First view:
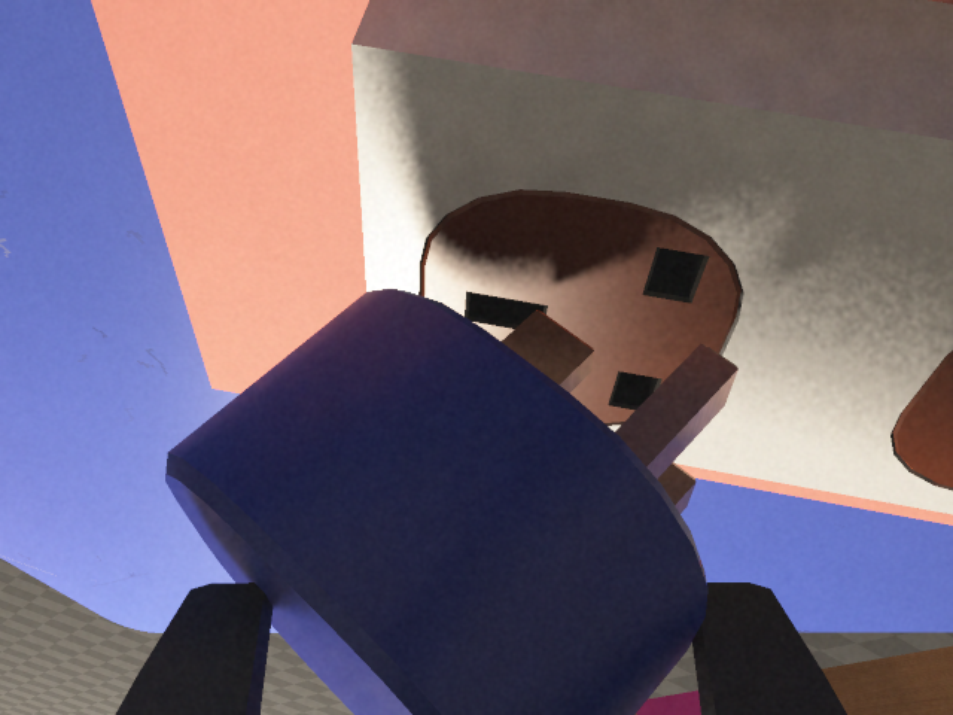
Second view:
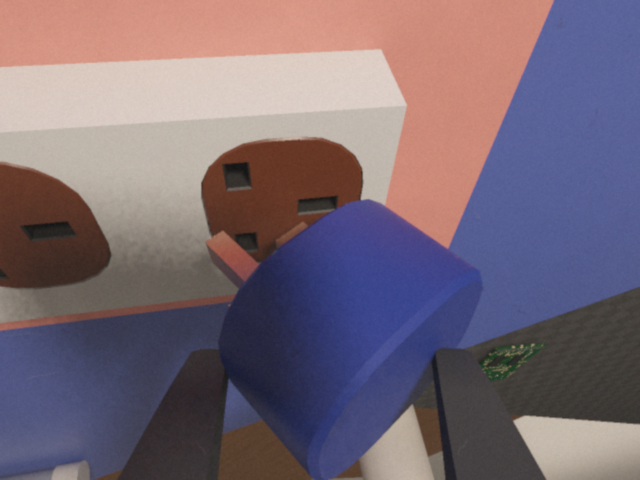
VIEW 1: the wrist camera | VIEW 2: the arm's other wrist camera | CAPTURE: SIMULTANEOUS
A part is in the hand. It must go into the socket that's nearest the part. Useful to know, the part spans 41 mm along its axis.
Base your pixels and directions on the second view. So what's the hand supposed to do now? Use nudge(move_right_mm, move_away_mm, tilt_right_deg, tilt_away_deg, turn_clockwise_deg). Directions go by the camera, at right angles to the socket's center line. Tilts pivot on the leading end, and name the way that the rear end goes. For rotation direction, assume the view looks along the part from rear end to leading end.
nudge(6.2, -3.8, -33, 3, 4)

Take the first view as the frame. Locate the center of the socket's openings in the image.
x=570, y=324

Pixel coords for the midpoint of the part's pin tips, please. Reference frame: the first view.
x=621, y=377

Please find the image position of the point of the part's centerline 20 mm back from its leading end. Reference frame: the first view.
x=492, y=506

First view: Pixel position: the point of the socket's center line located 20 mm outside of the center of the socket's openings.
x=546, y=477

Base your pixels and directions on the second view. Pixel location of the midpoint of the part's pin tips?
x=262, y=253

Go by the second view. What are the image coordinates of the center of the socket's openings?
x=284, y=208

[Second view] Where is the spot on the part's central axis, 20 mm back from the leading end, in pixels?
x=324, y=310

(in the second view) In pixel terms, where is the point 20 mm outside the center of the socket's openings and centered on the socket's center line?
x=297, y=282

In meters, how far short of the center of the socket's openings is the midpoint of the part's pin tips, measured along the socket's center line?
0.009 m

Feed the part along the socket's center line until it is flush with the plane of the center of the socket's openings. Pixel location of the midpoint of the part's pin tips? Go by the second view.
x=259, y=222

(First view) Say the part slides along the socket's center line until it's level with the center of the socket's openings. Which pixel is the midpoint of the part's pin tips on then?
x=629, y=311
